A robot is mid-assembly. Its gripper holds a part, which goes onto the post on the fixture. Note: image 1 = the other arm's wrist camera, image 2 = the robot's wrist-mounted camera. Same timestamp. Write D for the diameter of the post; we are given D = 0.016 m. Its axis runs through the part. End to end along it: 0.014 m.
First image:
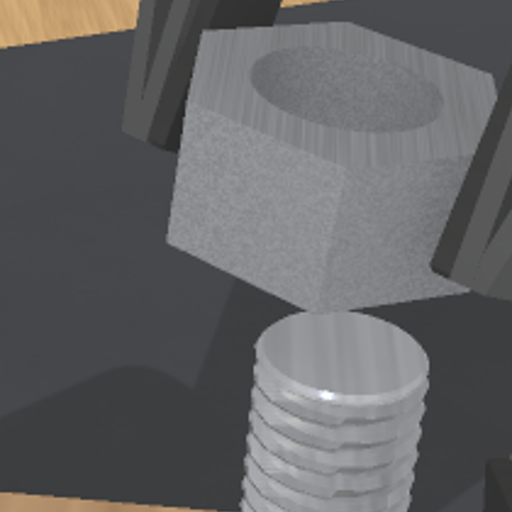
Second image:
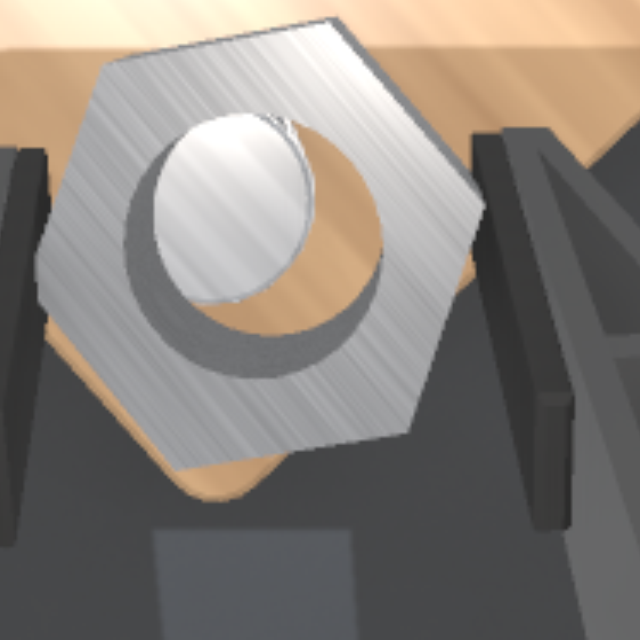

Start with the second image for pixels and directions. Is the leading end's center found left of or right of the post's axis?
Right
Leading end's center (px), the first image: (317,226)
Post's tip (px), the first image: (343,350)
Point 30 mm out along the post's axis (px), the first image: (382,34)
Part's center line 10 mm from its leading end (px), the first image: (338,125)
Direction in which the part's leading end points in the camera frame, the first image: [-0.10, 0.86, 0.50]
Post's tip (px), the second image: (212,202)
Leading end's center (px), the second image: (268,216)
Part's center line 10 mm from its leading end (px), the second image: (257,237)
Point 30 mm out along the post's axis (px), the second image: (206,262)
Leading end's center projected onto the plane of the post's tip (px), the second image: (266,197)
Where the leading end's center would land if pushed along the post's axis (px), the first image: (306,333)
